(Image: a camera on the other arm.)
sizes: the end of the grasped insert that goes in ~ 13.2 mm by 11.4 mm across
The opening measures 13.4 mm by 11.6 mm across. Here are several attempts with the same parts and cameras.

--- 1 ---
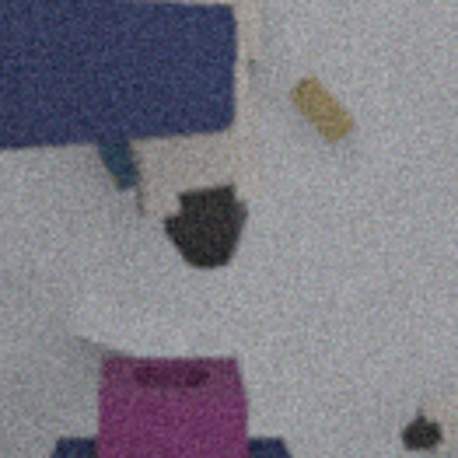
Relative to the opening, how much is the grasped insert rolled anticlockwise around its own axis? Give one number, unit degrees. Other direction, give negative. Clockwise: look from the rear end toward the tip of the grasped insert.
10
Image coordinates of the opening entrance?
[171, 376]

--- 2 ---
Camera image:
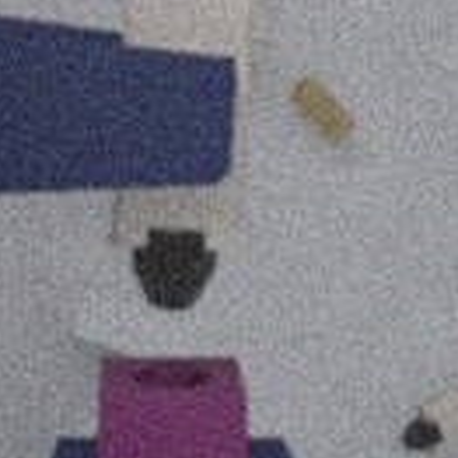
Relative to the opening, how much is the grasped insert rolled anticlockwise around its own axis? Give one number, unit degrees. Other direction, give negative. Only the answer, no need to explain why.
0
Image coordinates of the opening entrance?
[171, 376]
